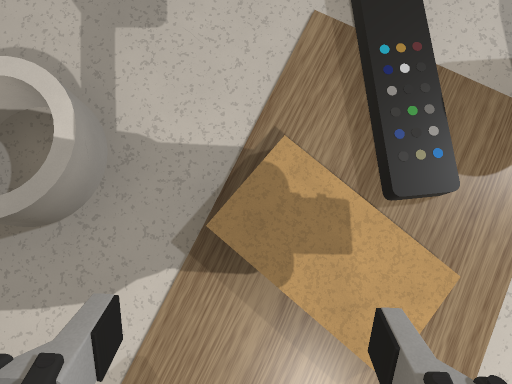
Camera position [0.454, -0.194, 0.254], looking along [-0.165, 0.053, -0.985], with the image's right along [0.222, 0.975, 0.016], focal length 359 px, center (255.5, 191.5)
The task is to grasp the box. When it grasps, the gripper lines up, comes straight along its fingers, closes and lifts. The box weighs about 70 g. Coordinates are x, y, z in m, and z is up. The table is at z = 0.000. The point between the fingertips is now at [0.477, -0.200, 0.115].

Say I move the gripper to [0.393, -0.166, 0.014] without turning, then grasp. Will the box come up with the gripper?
No.

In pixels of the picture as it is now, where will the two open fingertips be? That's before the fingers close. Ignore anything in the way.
[203, 155] and [336, 162]
